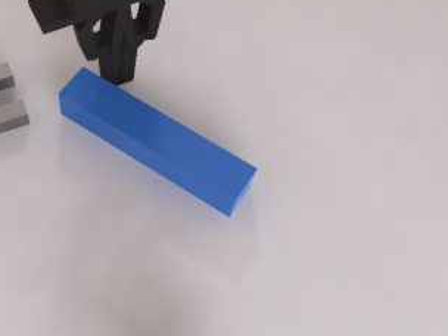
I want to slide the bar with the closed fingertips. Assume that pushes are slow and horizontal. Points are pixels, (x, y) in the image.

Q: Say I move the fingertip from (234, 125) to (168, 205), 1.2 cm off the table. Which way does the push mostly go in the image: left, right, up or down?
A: down

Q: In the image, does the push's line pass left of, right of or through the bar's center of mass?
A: Right of it

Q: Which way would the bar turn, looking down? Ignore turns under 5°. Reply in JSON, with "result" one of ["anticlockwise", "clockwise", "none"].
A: {"result": "clockwise"}
